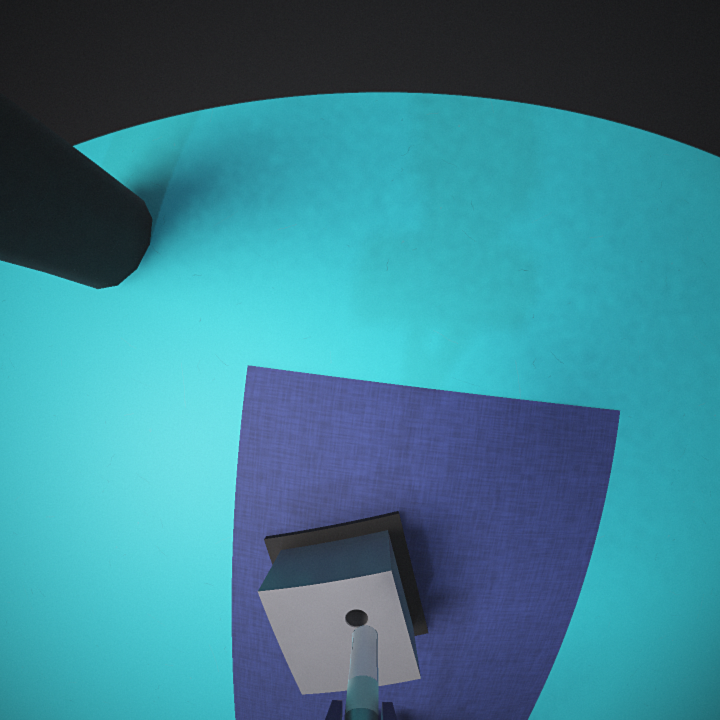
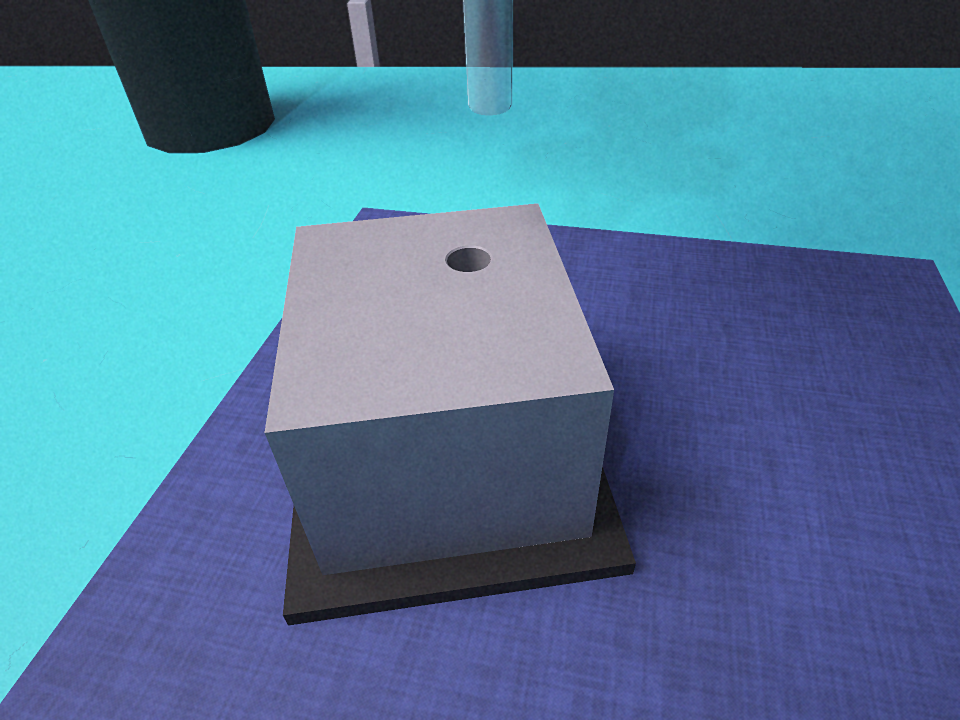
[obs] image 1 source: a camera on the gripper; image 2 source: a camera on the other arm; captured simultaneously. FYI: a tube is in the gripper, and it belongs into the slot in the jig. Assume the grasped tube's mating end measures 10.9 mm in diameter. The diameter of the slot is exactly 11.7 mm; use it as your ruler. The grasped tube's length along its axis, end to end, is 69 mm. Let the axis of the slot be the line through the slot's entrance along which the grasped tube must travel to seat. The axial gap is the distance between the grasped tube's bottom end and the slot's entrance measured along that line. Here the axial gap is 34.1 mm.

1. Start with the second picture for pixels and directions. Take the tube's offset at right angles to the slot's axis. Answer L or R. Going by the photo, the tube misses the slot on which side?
R
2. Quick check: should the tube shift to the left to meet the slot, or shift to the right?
It should shift to the left.
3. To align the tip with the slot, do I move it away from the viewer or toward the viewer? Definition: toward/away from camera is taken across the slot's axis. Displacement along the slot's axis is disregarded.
toward
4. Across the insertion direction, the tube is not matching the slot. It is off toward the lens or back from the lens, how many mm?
Back from the lens, 14 mm.
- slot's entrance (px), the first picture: (356, 618)
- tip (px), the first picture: (365, 633)
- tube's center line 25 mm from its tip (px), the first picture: (363, 670)
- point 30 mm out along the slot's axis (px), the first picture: (354, 653)
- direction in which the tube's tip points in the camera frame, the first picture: [0.02, 0.04, 1.00]
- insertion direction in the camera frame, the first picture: [0.02, 0.04, 1.00]
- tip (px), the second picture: (490, 107)
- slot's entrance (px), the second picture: (468, 258)
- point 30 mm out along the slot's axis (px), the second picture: (462, 150)
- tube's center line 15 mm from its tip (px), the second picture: (488, 41)
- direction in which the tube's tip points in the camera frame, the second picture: [0.03, 0.73, 0.68]
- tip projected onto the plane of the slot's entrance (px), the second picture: (493, 228)
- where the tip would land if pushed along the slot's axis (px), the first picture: (366, 595)
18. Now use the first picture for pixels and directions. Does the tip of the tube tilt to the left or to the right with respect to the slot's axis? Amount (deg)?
0°
